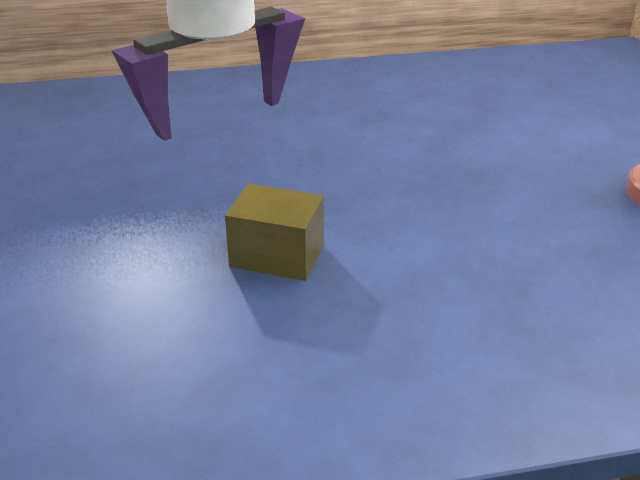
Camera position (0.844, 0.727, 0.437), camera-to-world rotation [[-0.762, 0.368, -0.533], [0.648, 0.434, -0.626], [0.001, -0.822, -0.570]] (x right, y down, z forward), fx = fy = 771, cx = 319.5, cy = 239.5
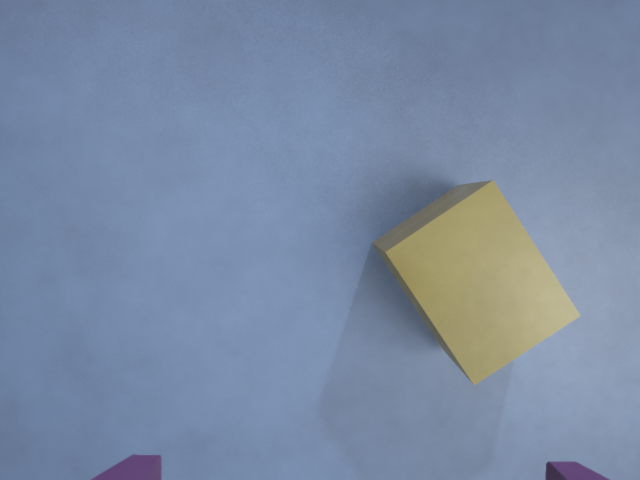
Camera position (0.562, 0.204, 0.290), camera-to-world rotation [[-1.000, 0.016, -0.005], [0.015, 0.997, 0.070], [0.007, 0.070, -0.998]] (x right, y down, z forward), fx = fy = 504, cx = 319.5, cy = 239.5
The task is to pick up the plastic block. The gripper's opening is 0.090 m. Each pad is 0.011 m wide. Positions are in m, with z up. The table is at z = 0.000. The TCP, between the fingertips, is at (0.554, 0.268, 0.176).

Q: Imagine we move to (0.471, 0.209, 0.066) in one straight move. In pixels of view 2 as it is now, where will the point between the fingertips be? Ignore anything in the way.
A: (522, 212)

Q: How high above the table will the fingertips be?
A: 0.066 m

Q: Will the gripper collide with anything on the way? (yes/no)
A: no
